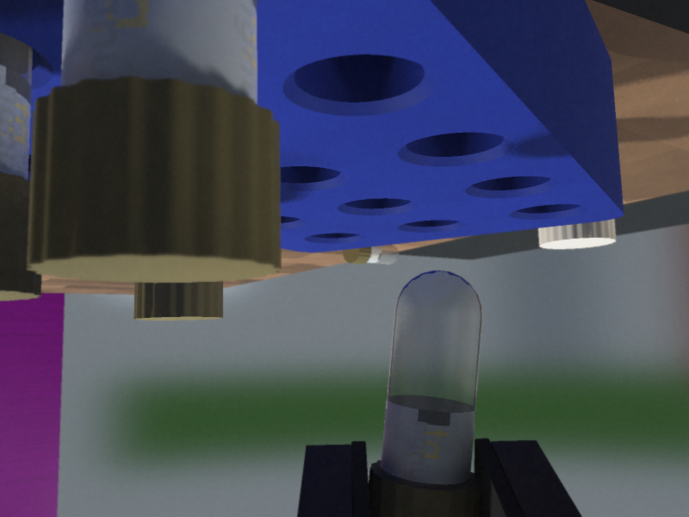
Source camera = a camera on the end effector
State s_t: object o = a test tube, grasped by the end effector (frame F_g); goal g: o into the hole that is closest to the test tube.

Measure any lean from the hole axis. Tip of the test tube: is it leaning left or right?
Right.
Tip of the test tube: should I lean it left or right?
Left.
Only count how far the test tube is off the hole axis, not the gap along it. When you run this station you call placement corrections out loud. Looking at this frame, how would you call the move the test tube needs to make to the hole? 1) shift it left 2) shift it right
2
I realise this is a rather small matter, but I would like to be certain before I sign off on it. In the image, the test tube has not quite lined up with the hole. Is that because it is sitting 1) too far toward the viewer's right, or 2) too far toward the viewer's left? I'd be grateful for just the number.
2
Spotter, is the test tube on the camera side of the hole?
No
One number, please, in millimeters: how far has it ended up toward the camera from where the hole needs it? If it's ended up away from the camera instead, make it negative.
-3 mm
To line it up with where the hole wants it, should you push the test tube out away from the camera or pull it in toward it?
Pull in
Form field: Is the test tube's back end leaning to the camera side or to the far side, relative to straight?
The back end leans 3° to the far side.
